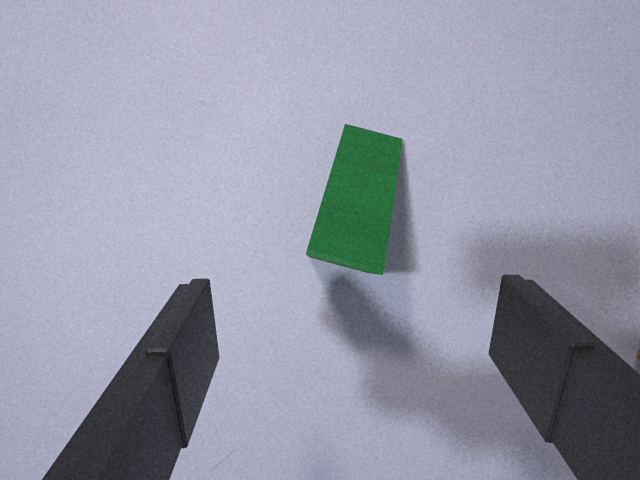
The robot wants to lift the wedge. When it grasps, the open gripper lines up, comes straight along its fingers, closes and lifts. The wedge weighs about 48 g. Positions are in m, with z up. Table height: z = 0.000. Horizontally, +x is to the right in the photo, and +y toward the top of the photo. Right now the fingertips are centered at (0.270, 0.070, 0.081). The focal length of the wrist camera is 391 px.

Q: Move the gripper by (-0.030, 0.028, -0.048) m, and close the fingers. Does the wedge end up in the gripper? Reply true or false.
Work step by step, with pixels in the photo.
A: Open fingertips: (174, 235) and (367, 232)
Their height above the table: 0.034 m
Way in: a finger hits the wedge at (382, 274).
Answer: false

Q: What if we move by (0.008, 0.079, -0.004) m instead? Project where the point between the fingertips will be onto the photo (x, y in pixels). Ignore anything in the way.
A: (379, 56)

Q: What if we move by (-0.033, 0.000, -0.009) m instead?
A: (243, 314)
